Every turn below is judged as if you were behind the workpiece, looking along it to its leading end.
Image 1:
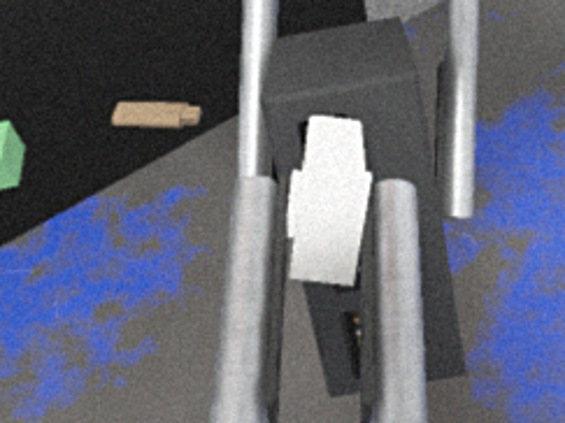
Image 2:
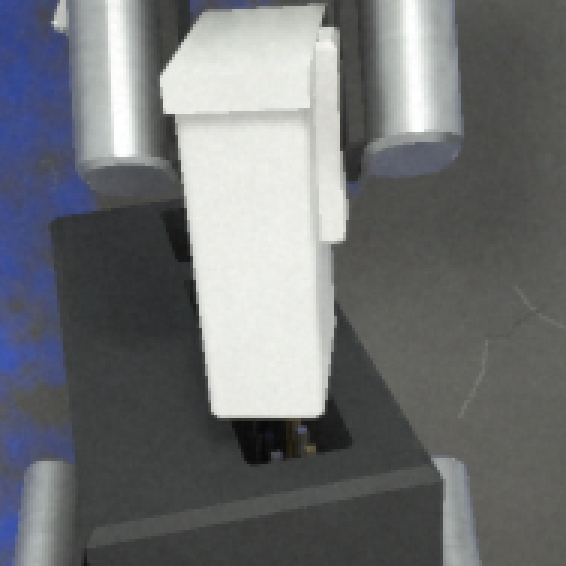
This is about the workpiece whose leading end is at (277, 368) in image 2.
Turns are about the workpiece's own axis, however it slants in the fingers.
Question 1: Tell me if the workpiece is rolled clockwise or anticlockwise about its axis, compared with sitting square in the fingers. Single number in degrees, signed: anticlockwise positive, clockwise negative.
-6
